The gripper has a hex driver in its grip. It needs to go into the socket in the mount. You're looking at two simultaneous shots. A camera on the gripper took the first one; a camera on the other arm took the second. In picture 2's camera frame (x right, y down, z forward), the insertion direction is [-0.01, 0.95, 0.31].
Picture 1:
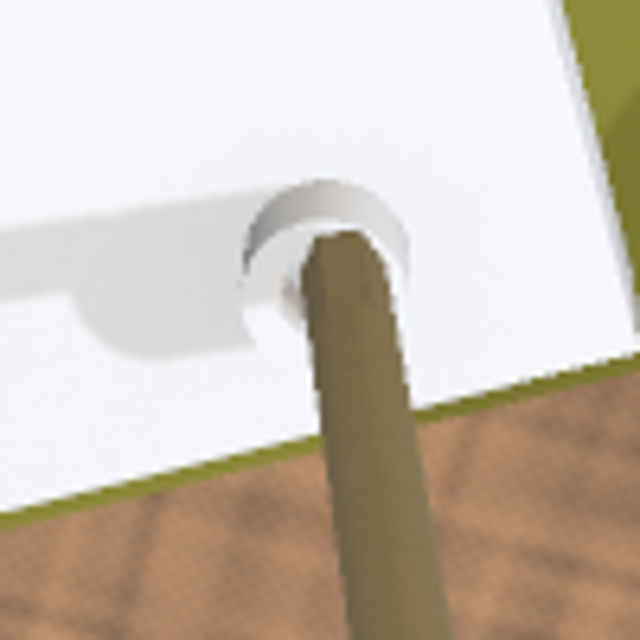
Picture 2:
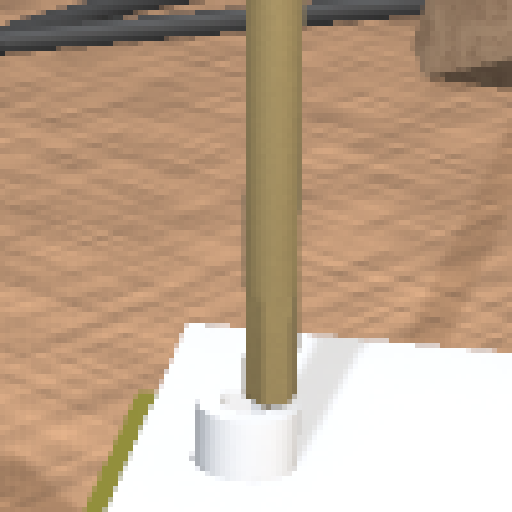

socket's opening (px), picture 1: (324, 299)
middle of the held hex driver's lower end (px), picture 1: (342, 265)
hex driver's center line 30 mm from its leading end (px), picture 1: (383, 526)
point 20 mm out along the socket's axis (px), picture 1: (312, 467)
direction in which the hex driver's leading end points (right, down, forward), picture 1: [-0.08, -0.56, 0.83]
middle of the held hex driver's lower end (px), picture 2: (271, 396)
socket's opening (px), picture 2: (247, 401)
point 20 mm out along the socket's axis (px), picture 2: (257, 176)
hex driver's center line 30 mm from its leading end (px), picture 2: (273, 58)
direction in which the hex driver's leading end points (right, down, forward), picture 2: [0.04, 0.92, 0.39]
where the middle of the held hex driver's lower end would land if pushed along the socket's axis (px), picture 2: (270, 411)
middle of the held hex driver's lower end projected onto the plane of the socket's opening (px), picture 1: (342, 255)
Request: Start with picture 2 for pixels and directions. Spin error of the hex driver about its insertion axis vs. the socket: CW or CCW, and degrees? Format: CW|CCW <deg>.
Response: CW 10.4
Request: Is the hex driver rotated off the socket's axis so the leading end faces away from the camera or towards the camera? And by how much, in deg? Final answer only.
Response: away, 4.7°
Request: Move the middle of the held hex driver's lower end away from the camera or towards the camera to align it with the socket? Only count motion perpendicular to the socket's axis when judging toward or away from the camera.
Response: away
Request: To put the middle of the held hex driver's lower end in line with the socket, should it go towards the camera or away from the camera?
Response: away
